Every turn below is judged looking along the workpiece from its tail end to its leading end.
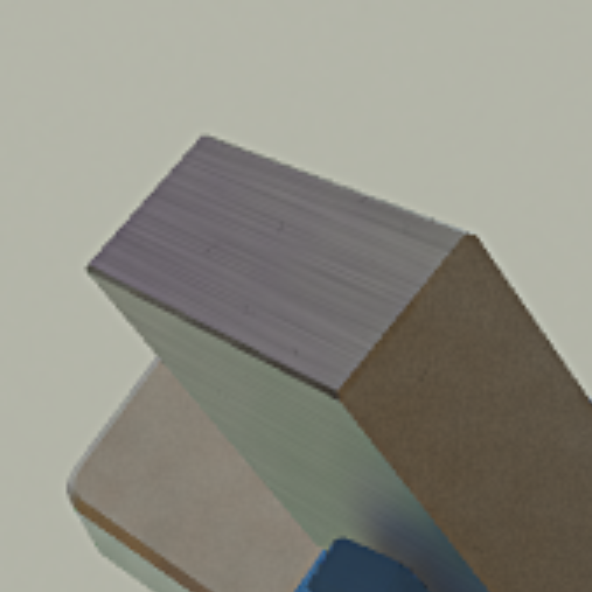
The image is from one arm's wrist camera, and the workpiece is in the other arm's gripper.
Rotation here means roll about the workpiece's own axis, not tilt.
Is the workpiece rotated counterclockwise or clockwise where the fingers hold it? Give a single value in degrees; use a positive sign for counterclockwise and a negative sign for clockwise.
6
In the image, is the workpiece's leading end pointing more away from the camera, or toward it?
Toward
